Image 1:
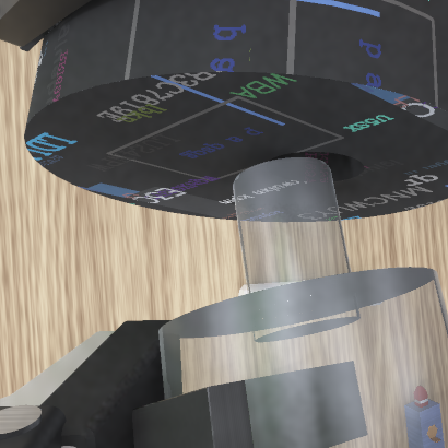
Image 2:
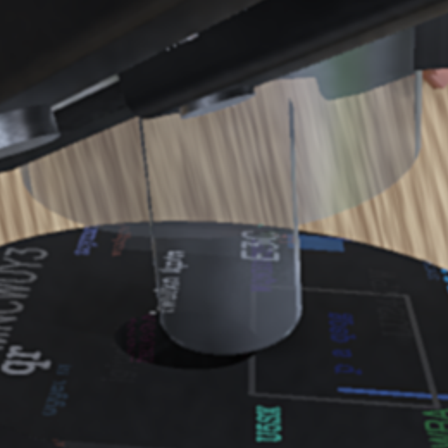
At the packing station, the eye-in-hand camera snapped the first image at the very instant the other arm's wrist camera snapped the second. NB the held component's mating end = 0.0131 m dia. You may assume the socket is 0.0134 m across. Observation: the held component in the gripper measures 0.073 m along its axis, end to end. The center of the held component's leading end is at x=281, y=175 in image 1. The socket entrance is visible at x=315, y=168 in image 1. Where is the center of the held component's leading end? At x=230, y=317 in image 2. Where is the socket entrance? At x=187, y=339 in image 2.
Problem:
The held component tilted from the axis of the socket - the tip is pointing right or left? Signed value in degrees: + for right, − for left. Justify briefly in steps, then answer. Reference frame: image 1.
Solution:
Tip at x=281, y=175
30 mm back along its center line: x=322, y=412
If it were straight, that would be at x=270, y=418
The difference has a component of 51.5 px right
At about 8.59 px/mm, that's 51.5 / 8.59 = 6.0 mm
Its back end leans asin(6.0 / 30) = 12° that way, so its tip points left
Answer: -12

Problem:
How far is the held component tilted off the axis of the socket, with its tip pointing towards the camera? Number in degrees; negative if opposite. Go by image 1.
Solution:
-2

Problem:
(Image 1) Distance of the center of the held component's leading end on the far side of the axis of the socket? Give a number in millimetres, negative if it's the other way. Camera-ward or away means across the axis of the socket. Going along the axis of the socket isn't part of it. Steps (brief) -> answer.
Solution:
Image 1: tip at x=281, y=175, socket at x=315, y=168
Image 2: tip at x=230, y=317, socket at x=187, y=339
Let g be the gap along the axis, d the offset away from image 1's camera, and s the offset to the right in image 1
s ≈ -4.5 mm
In image 1 it looks 1.0 mm out along the axis: 0.95 g + 0.31 d + 0.01 s = 1.0
In image 2 it looks 3.9 mm across the axis (right is positive): -0.65 d - 0.76 s = 3.9
Solving: g = 1.3 mm, d = -0.7 mm
Answer: -0.7

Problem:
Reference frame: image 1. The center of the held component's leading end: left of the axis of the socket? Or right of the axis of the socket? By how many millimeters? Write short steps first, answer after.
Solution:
Tip at x=281, y=175, socket at x=315, y=168
Gap along the axis ≈ 1.4 mm
Pushed straight in, it lands at x=282, y=165
Its miss has a component of 33.4 px left
Scale that way ≈ 7.44 px/mm
Offset = 33.4 / 7.44 = 4.5 mm
Answer: left, 4.5 mm
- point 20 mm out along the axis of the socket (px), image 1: x=311, y=319
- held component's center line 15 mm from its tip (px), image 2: x=219, y=170
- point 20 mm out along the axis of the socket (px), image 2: x=199, y=125
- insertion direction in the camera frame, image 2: [-0.04, 0.91, 0.42]
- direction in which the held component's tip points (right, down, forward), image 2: [0.10, 0.83, 0.54]
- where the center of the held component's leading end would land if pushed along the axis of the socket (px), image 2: x=229, y=331

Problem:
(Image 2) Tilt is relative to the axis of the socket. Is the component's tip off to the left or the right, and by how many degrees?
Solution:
The right, 7°

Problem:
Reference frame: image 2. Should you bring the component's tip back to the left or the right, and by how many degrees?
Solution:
The left, 7°
